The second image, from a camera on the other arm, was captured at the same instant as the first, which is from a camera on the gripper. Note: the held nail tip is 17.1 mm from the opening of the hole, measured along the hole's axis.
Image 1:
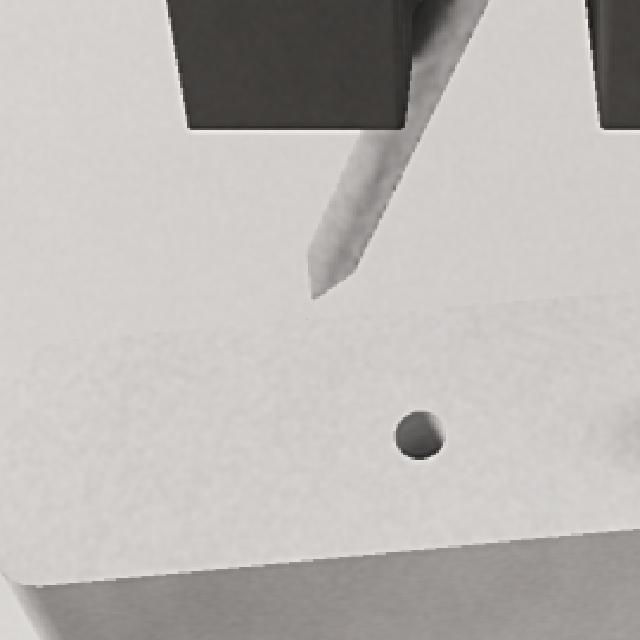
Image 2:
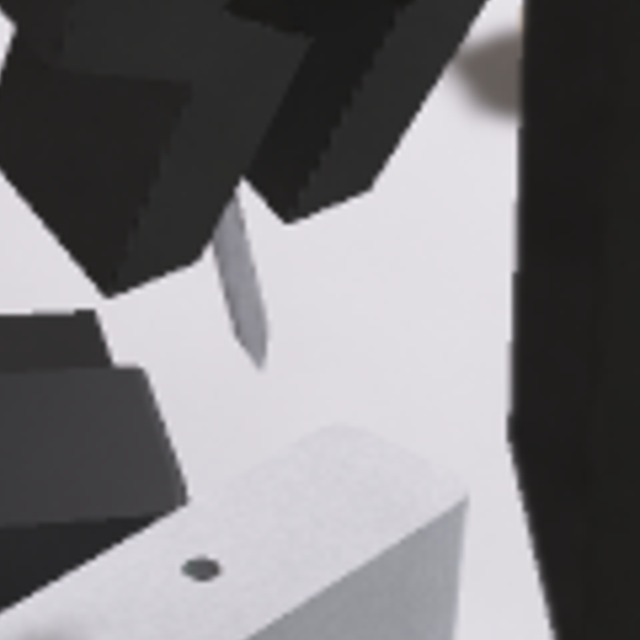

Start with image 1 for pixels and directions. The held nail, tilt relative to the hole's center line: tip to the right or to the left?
Left
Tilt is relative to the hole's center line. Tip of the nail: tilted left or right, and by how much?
Left by 18°
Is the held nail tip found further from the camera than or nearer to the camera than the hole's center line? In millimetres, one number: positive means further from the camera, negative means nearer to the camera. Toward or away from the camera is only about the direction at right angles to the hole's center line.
+1.2
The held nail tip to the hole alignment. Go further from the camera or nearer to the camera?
Nearer
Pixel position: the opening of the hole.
[420, 435]
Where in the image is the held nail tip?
[314, 296]
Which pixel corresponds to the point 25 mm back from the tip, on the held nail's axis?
[438, 34]
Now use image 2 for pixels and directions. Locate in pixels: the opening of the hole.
[201, 569]
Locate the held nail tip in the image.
[261, 369]
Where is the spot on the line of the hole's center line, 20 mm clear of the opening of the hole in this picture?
[211, 360]
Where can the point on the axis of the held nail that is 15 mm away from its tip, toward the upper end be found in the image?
[227, 232]
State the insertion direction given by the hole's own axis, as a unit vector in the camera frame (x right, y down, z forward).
[-0.04, 0.89, 0.46]
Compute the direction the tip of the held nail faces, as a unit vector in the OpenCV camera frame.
[0.19, 0.75, 0.64]
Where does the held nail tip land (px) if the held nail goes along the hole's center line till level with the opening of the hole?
[252, 546]
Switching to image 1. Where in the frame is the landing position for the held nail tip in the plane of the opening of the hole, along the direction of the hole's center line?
[335, 431]
